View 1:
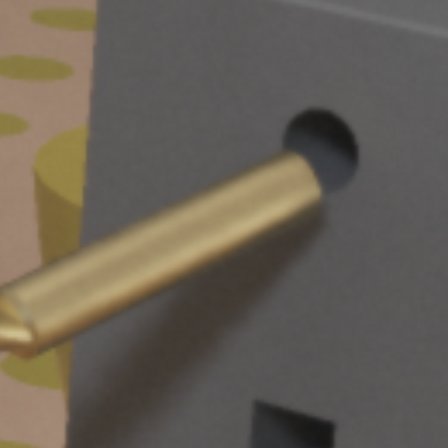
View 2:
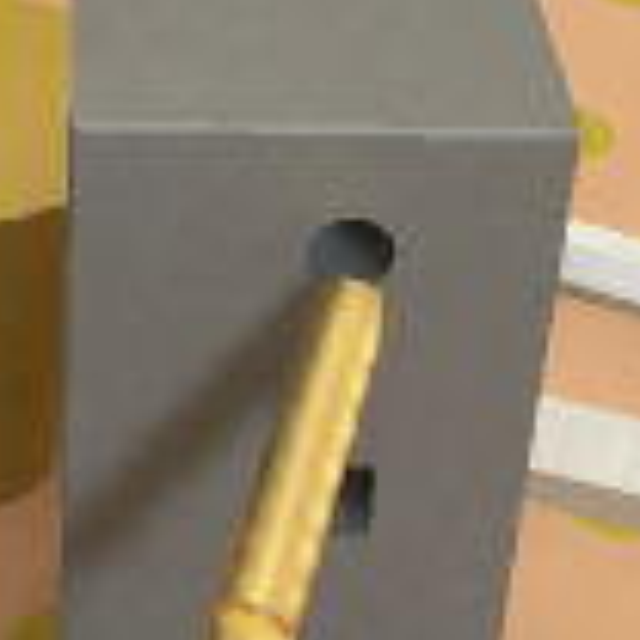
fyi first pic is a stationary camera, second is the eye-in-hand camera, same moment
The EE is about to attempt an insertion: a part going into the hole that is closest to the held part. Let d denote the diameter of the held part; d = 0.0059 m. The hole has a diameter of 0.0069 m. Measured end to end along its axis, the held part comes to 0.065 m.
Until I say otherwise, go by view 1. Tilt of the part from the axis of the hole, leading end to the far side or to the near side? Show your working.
If it were straight, the part would be seen about 32° from end-on
It's seen about 55° from end-on
Its tail end leans 55 - 32 = 23° to the far side, so its leading end points to the near side
So: near side

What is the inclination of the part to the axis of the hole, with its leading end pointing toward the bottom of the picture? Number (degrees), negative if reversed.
-2

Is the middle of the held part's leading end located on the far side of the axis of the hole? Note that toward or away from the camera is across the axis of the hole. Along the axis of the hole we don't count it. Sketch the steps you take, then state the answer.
View 1: leading end at (300, 182), hole at (320, 151)
View 2: leading end at (353, 297), hole at (350, 254)
Let g be the gap along the axis, d the offset away from view 1's camera, and s the offset downward in view 1
s ≈ 1.6 mm
In view 1 it looks 2.3 mm out along the axis: 0.53 g + 0.85 d = 2.3
In view 2 it looks -0.3 mm across the axis (right is positive): -0.93 d + 0.36 s = -0.3
Solving: g = 2.8 mm, d = 0.9 mm
So: yes
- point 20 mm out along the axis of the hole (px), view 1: (188, 207)
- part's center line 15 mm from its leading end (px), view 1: (154, 254)
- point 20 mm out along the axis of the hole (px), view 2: (378, 432)
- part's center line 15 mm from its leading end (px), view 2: (304, 458)
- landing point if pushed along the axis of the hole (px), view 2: (349, 273)
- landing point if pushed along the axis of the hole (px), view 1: (318, 174)

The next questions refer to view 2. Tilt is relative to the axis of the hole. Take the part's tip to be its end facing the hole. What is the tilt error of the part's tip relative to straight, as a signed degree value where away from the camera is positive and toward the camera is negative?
-11°

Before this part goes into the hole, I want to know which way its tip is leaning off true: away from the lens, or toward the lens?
Toward the lens
